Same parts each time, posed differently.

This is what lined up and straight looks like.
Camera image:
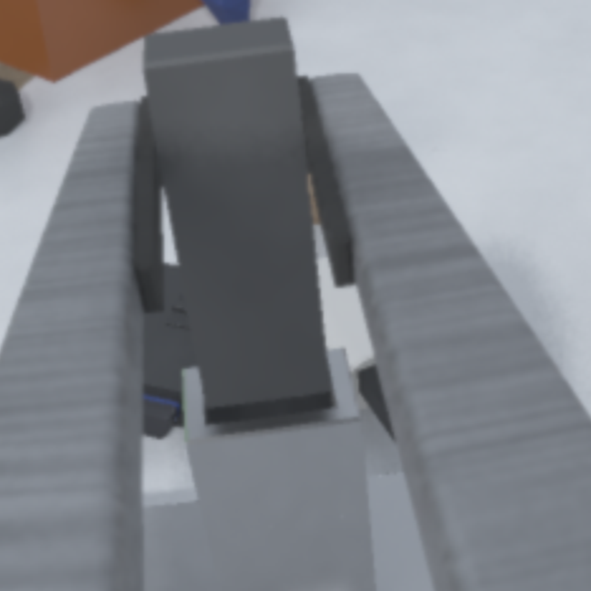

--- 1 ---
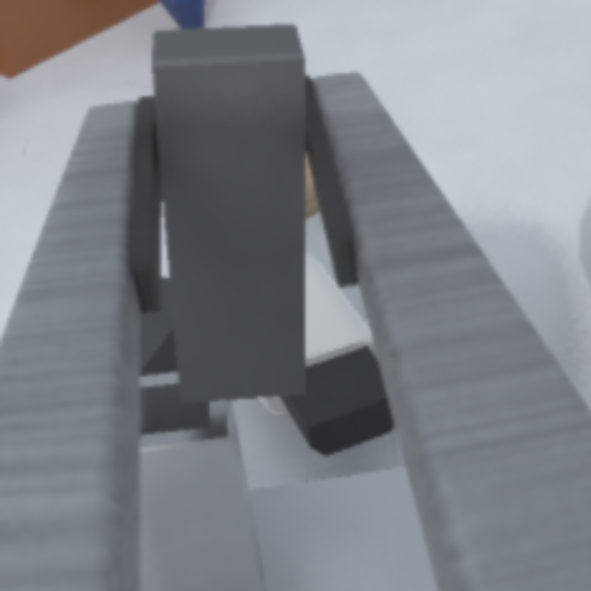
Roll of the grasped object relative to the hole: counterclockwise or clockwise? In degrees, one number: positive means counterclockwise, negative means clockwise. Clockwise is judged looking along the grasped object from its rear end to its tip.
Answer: 0
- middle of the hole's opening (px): (146, 410)
